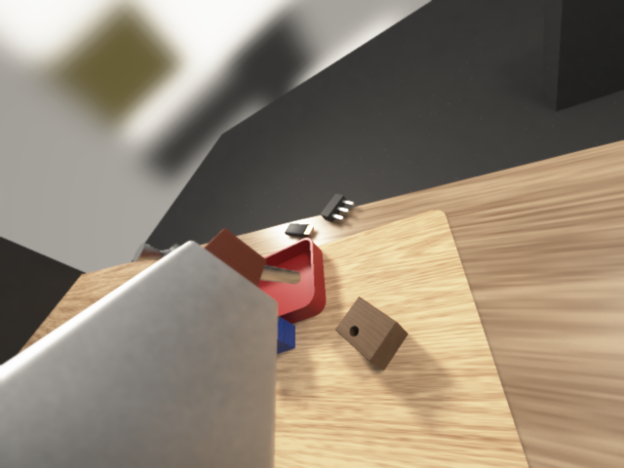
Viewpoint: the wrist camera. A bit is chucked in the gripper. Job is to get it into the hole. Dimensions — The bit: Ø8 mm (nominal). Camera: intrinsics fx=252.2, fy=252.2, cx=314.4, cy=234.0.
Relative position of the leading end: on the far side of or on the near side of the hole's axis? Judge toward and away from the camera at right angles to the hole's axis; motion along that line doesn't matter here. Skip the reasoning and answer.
far side
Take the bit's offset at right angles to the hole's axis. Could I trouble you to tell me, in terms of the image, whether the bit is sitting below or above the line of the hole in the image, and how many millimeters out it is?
Above, 5.2 mm
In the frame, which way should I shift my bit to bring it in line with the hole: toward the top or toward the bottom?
bottom
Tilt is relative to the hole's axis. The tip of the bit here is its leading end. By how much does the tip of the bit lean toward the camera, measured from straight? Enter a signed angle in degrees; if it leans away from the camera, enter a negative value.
-14°
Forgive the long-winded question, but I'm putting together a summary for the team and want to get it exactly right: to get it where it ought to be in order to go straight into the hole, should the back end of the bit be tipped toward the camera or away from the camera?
Away
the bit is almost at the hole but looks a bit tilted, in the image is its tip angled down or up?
its tip is angled up.
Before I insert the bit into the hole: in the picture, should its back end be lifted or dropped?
Lifted
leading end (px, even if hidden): (296, 277)
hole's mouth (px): (354, 331)
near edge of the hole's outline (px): (357, 334)
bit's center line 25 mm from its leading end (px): (269, 273)
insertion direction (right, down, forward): [0.54, 0.57, 0.62]
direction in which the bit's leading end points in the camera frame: [0.54, 0.24, 0.81]
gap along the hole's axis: 77.7 mm
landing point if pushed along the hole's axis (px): (352, 321)
